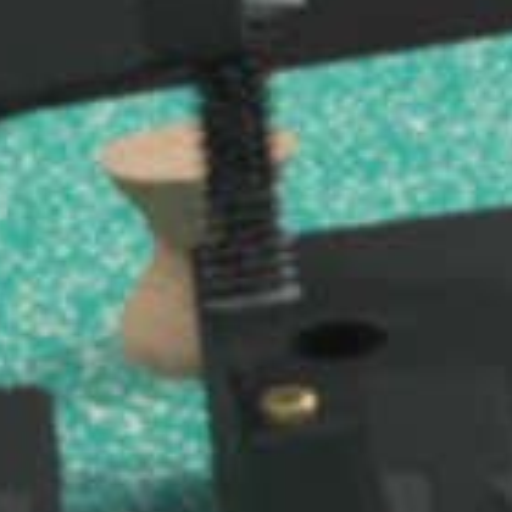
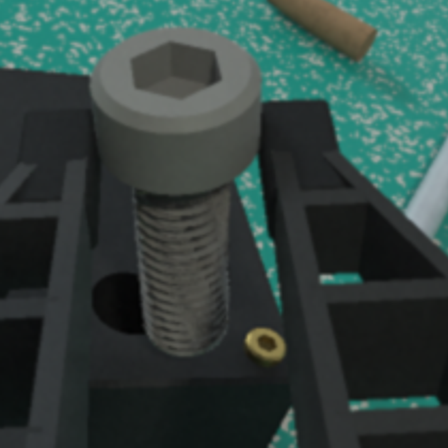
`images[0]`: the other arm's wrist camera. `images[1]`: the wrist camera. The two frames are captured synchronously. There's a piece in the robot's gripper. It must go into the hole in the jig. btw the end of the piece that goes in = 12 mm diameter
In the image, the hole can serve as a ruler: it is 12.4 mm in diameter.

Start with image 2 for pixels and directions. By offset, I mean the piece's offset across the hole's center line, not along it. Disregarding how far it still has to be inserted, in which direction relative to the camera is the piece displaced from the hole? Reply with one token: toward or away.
toward

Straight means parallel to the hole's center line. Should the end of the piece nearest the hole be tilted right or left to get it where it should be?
left

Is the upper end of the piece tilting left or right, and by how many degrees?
Left, 15 degrees

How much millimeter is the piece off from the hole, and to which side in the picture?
8.7 mm to the right

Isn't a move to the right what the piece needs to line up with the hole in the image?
No

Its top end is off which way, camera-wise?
Toward the camera.

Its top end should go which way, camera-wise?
Away from the camera.

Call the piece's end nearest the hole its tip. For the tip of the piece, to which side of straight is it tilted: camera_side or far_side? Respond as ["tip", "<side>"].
["tip", "far_side"]
